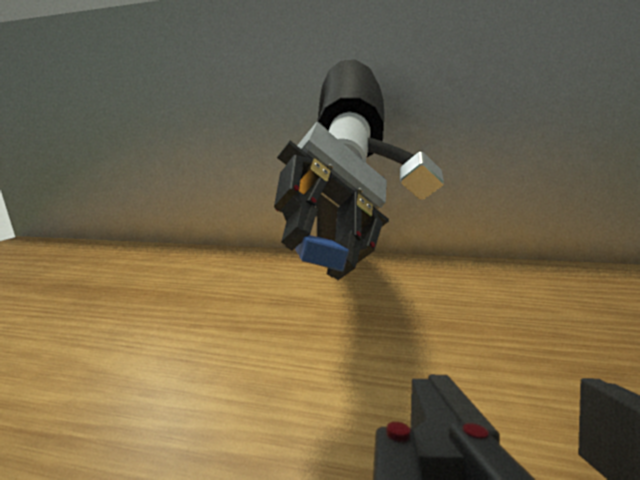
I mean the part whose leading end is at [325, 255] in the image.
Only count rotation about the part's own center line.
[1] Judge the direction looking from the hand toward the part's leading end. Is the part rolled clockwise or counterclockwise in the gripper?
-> Clockwise
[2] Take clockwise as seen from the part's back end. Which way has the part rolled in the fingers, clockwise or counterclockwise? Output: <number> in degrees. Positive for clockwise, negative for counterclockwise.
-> 20
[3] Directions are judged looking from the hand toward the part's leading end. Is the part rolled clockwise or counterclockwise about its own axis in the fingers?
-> Clockwise
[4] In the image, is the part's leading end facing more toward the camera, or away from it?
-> Toward
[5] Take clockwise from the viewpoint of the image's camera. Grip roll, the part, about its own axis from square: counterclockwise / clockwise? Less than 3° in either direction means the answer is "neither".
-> Counterclockwise
